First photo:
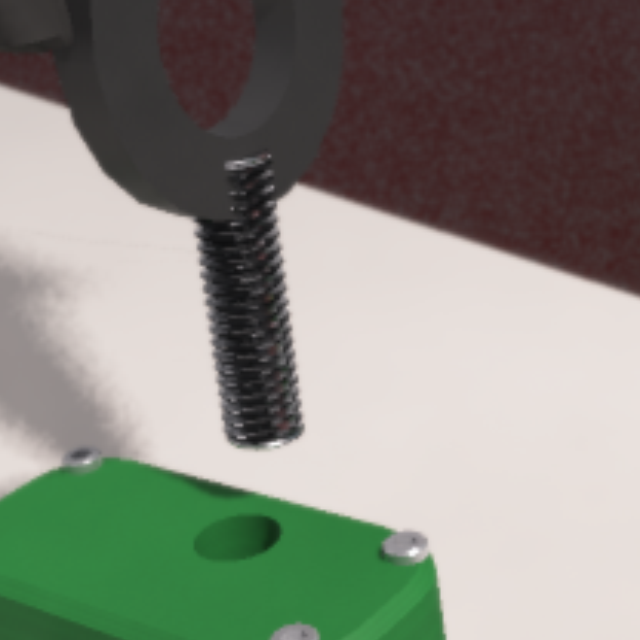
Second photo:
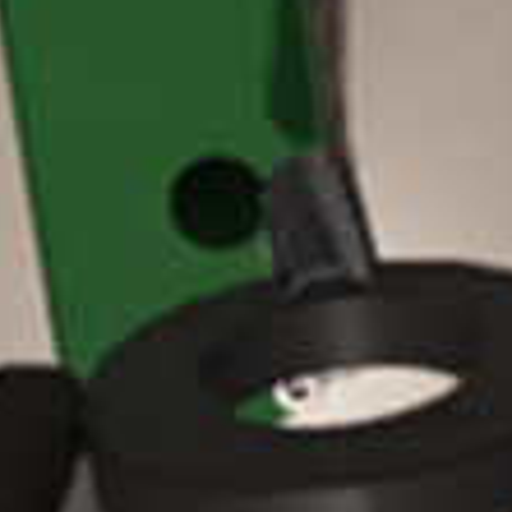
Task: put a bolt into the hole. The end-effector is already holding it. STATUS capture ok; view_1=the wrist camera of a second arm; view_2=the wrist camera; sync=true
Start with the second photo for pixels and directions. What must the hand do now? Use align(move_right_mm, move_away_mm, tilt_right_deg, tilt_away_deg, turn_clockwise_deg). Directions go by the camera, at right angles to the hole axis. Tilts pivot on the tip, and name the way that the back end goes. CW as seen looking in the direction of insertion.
align(-9.2, 5.1, -4, 0, 0)
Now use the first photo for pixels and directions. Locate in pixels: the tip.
[264, 434]
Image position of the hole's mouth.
[237, 537]
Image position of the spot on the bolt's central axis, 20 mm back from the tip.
[243, 275]
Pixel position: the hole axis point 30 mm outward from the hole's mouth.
[184, 301]
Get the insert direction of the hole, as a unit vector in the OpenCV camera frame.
[0.11, 0.82, 0.56]
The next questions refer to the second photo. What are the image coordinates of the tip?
[311, 194]
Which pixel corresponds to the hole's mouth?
[218, 203]
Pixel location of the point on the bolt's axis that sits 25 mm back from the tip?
[326, 286]
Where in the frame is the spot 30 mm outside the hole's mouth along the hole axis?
[193, 311]
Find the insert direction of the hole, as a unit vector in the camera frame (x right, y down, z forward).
[0.00, -0.20, 0.98]
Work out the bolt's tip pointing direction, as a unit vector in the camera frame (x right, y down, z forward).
[-0.07, -0.21, 0.98]
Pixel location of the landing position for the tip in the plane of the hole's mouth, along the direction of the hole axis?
[312, 170]
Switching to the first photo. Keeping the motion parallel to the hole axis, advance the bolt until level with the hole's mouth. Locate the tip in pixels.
[276, 493]
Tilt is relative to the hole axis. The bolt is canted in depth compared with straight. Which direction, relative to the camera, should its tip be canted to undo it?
Away from the camera
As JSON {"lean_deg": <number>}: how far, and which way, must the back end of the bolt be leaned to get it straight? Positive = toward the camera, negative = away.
{"lean_deg": 2.4}
